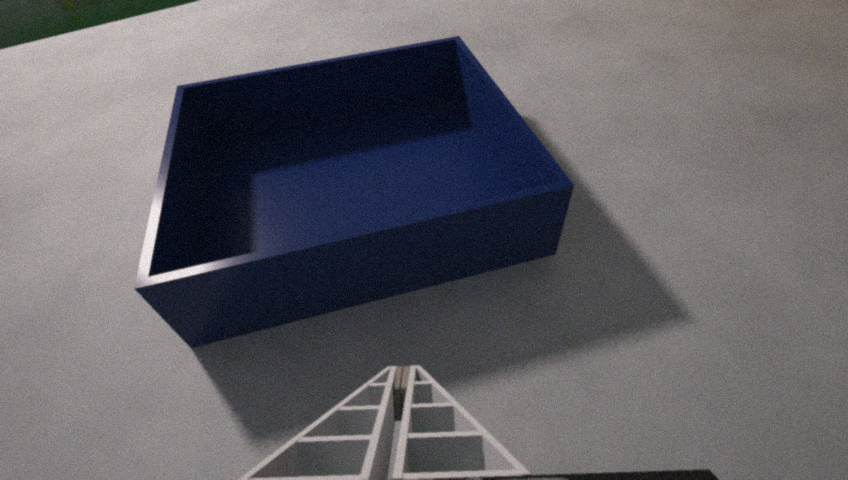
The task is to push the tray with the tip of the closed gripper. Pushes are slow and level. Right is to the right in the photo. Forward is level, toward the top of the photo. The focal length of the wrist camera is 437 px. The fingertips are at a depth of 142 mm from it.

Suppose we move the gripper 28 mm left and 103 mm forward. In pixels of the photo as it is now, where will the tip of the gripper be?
(353, 177)

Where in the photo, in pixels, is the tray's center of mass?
(352, 174)

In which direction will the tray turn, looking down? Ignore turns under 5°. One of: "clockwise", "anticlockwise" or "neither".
neither
